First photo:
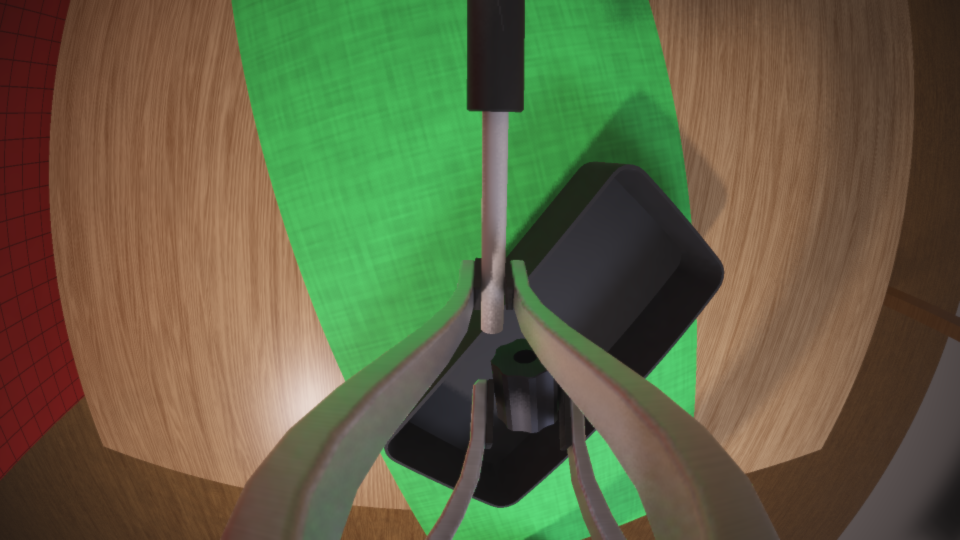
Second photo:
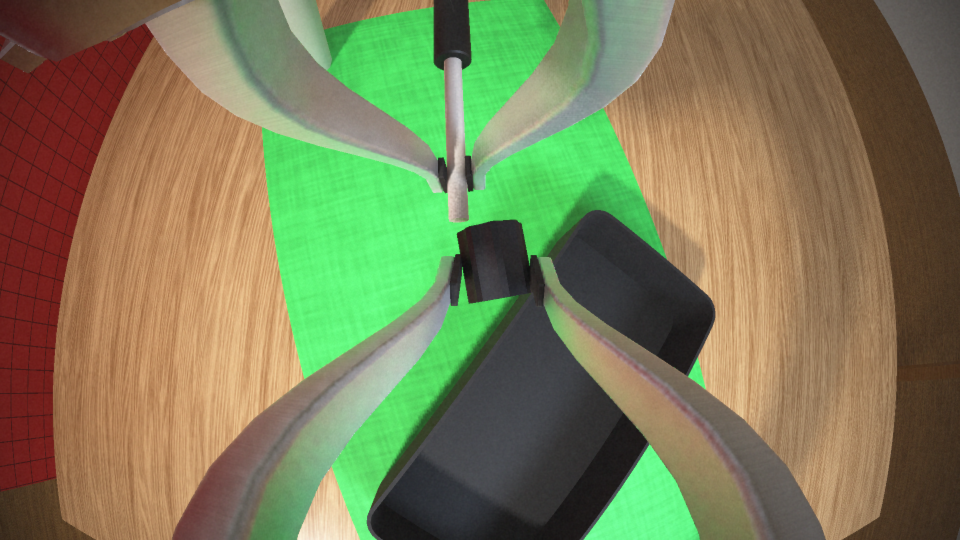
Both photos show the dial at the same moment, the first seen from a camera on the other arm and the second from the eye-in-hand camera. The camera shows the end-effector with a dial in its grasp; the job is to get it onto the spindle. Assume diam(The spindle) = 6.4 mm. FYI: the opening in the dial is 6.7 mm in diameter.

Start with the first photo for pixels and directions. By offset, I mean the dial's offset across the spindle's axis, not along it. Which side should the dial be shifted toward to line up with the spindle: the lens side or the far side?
the far side
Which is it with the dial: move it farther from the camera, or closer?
Move it farther from the camera, 7 mm.
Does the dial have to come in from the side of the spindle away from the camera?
No
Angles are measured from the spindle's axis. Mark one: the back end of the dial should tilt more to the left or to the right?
left
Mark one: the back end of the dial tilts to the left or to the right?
right
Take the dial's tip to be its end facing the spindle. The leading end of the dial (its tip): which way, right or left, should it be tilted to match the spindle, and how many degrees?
Right, 7°
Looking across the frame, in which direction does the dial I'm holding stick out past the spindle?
To the right.
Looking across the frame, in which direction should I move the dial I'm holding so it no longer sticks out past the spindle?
To the left.
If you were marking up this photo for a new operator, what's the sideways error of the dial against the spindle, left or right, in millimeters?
Right, 10 mm
